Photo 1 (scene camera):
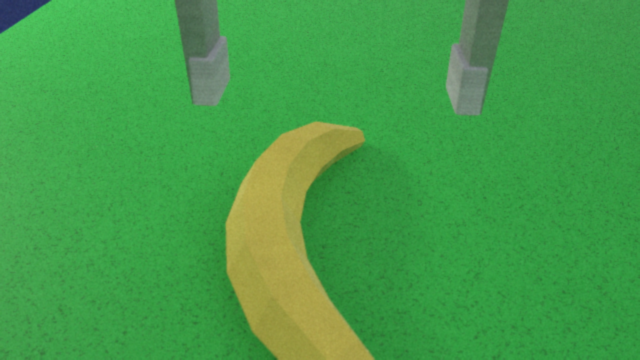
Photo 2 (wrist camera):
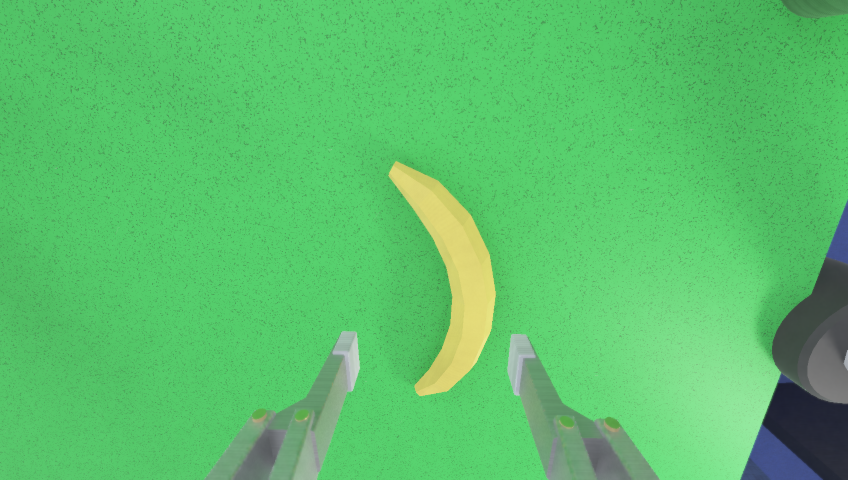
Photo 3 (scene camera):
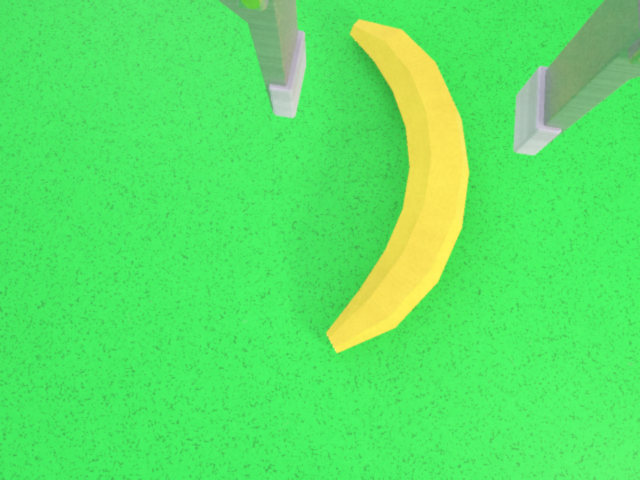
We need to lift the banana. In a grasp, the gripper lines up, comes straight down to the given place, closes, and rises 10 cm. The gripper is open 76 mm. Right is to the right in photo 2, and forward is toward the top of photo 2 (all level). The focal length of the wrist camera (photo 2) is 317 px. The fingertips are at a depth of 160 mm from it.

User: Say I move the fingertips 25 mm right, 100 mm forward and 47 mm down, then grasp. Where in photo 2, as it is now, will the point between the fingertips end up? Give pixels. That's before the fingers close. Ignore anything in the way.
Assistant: (481, 141)

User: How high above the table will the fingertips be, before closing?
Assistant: 16 mm

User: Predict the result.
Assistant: The fingers miss it, and close on air.
